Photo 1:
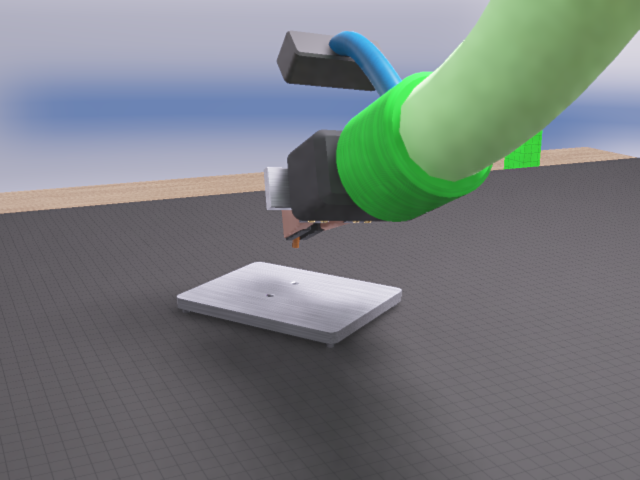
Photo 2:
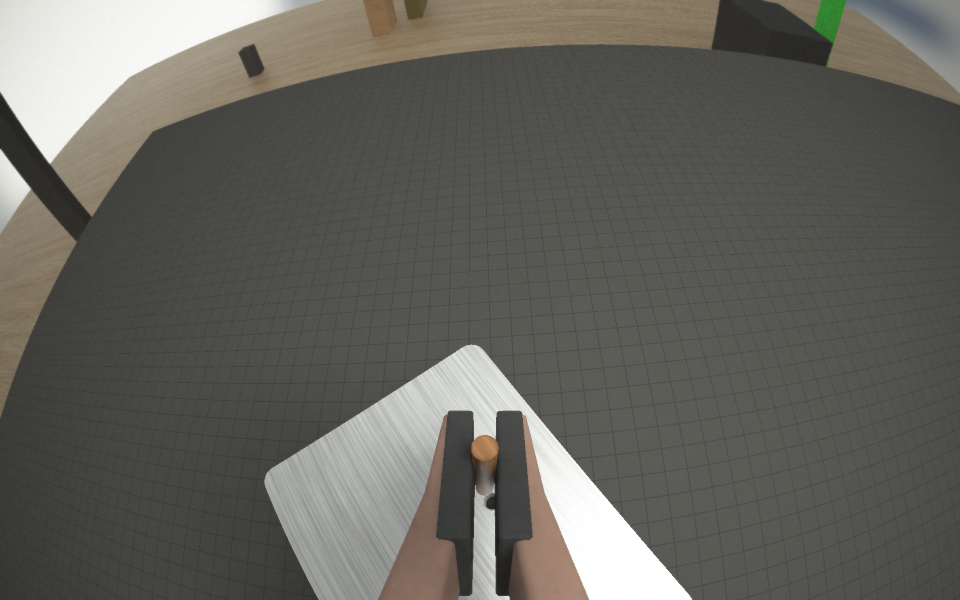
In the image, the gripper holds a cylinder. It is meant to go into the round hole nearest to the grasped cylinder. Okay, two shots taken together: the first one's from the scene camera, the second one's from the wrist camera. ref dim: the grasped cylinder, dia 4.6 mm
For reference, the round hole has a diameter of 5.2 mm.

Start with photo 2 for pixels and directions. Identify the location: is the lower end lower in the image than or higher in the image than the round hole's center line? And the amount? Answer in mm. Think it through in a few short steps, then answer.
Lower end at x=484, y=487, round hole at x=492, y=501
Gap along the axis ≈ 24.7 mm
Pushed straight in, it lands at x=492, y=500
Its miss has a component of 0.1 px toward the top of the picture
Scale that way ≈ 3.17 px/mm
Offset = 0.1 / 3.17 = 0.0 mm
Answer: 0.0 mm
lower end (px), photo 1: x=295, y=247
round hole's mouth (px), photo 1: x=295, y=283
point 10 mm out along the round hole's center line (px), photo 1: x=295, y=268
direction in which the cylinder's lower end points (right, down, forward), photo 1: [-0.10, 0.97, 0.22]
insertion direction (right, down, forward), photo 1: [-0.01, 0.96, 0.27]
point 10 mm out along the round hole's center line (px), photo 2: x=489, y=496
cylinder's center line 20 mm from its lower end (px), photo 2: x=484, y=470
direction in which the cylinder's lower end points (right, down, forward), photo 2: [0.01, 0.56, 0.83]
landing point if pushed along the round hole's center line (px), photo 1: x=295, y=283
